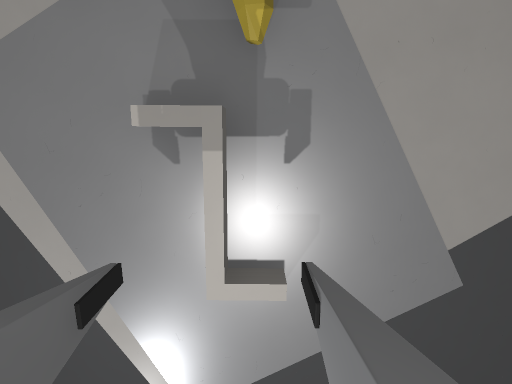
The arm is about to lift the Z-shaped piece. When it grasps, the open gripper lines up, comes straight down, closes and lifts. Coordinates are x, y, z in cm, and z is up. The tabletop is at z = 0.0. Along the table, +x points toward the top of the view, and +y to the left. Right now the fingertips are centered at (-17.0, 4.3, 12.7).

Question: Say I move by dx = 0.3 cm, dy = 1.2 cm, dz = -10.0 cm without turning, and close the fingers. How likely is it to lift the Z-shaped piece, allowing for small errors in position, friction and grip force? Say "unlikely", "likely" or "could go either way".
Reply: likely
